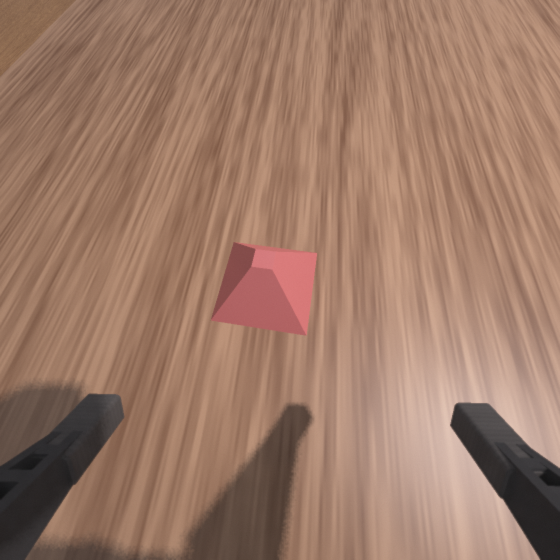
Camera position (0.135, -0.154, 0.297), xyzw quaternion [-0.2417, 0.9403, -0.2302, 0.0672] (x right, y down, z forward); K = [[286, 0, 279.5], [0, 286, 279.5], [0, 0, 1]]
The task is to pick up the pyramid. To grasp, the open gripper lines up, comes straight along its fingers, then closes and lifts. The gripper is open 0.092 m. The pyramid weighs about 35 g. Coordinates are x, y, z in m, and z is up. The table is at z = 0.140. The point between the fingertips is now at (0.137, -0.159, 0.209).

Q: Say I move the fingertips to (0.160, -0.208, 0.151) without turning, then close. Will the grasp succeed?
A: No
